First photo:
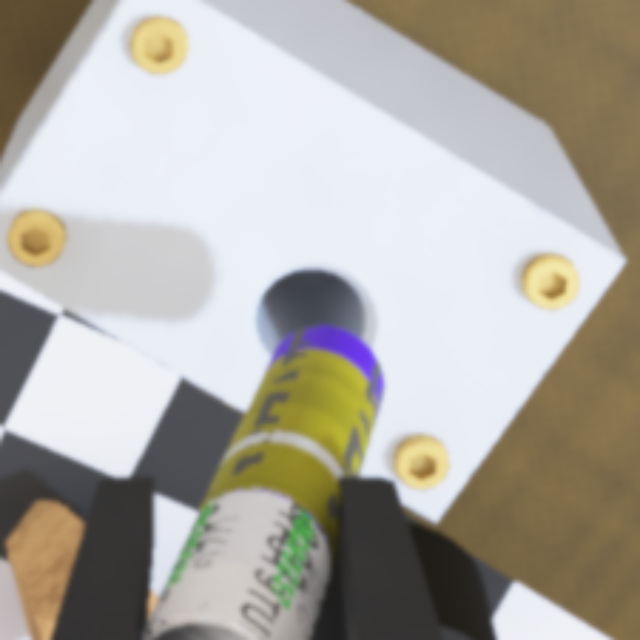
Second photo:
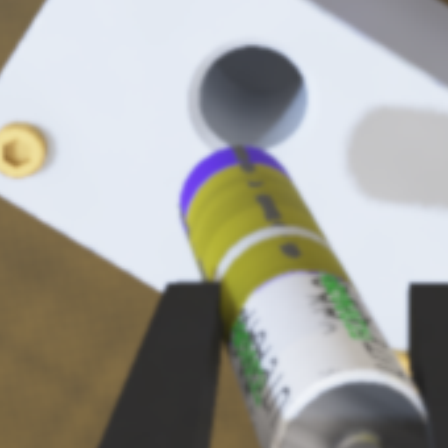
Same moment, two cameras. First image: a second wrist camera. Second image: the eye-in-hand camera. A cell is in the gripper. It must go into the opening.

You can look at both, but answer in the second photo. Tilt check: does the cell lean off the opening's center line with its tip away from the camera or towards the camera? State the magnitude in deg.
away, 2°
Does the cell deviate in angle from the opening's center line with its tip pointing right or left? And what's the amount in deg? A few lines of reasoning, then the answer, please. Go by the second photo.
Tip at [236, 200]
30 mm back along its center line: [307, 351]
If it were straight, that would be at [213, 357]
The difference has a component of 92.3 px right
At about 14.22 px/mm, that's 92.3 / 14.22 = 6.5 mm
Its back end leans asin(6.5 / 30) = 13° that way, so its tip points left
So: left, 13°
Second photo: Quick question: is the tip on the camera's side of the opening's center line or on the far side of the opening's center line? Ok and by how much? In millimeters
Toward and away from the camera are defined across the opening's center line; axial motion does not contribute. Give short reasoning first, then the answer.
The second photo: tip at [236, 200], opening at [253, 101]
The first photo: tip at [326, 379], opening at [310, 325]
Let g be the gap along the axis, d the offset away from the second photo's camera, and s the offset to the right in the second photo
s ≈ -0.2 mm
In the second photo it looks 8.8 mm out along the axis: 0.3 g + 0.95 d = 8.8
In the first photo it looks 4.8 mm out along the axis: 0.42 g - 0.88 d - 0.21 s = 4.8
Solving: g = 18.5 mm, d = 3.4 mm
So: far side, 3.4 mm
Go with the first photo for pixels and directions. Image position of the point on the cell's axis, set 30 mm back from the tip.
[254, 568]
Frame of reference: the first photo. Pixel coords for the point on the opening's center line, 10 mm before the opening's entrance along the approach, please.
[314, 370]
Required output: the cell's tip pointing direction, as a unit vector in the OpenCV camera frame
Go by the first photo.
[0.22, -0.22, 0.95]
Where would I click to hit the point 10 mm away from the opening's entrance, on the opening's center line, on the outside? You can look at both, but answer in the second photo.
[248, 133]
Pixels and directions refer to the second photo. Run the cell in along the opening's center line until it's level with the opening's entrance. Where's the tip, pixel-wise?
[246, 133]
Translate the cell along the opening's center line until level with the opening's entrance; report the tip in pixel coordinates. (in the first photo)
[318, 293]
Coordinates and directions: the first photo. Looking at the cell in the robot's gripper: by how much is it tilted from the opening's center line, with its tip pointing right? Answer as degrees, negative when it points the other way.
13
